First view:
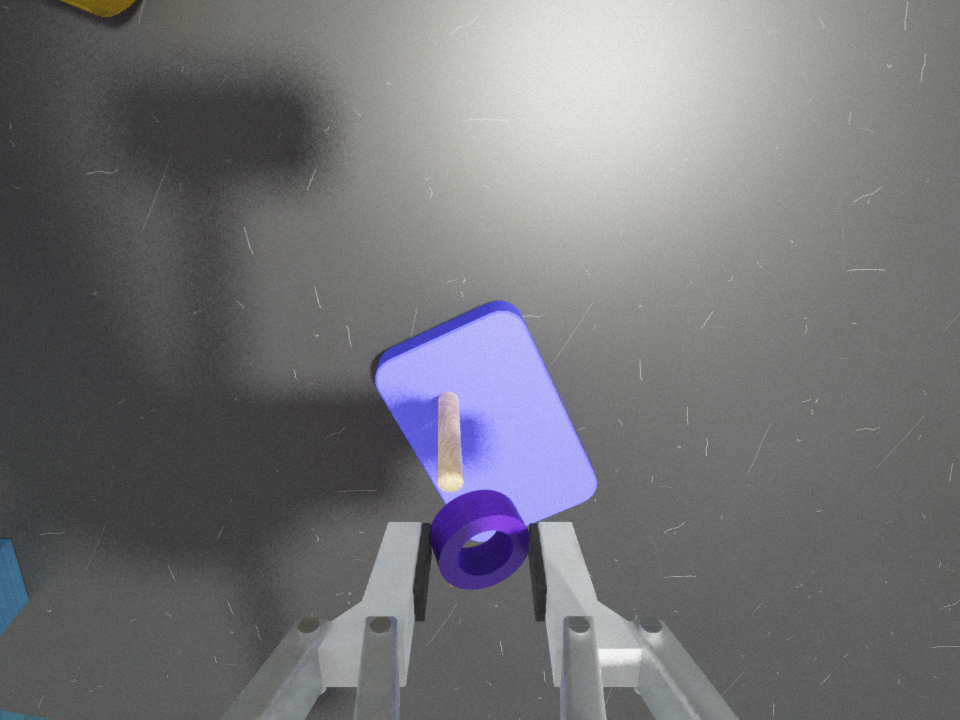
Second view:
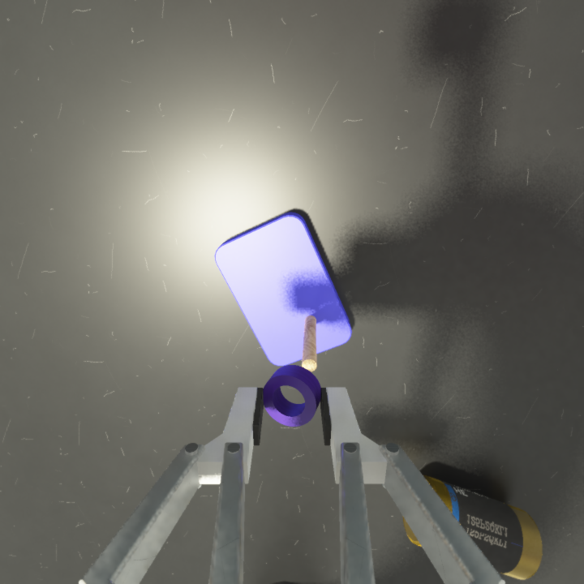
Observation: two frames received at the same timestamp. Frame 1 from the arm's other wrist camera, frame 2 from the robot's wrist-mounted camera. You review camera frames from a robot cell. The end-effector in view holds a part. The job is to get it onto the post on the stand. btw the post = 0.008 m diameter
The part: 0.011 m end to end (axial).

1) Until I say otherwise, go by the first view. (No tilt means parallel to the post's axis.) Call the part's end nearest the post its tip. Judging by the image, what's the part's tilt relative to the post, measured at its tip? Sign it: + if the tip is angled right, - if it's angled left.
-14°
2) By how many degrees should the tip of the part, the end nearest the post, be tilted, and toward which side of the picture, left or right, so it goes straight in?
14° to the right
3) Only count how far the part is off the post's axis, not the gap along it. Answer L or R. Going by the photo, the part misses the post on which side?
R
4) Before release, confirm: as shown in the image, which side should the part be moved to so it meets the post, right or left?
Left
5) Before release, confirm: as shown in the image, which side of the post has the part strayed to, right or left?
Right
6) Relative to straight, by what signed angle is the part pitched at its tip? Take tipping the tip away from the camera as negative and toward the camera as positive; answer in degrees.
+6°
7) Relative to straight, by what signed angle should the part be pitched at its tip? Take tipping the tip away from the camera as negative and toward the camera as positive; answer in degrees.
-6°
